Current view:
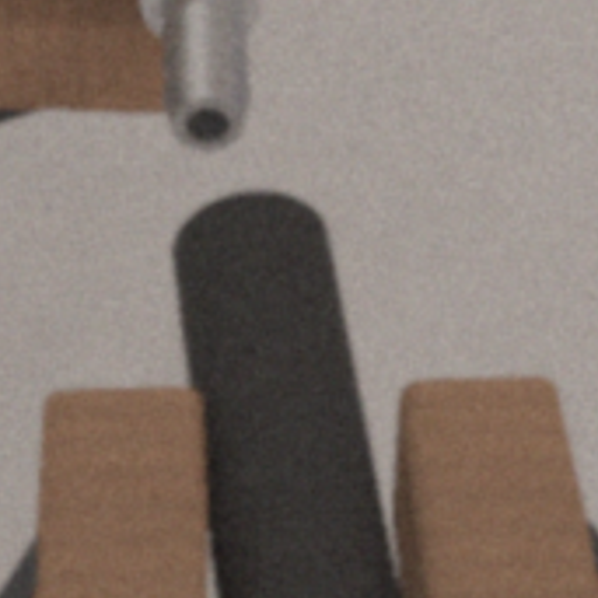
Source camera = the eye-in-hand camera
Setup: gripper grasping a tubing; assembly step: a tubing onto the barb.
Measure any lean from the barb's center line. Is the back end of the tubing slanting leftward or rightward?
It slants rightward.

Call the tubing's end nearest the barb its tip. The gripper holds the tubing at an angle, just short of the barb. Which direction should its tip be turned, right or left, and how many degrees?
Right, 5 degrees

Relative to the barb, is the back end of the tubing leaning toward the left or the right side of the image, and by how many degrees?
Toward the right side, 5 degrees

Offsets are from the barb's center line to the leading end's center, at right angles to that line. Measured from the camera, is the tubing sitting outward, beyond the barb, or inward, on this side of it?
Inward

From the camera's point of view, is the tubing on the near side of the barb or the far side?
The near side.

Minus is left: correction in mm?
-2.5 mm

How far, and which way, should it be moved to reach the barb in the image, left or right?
2.5 mm left
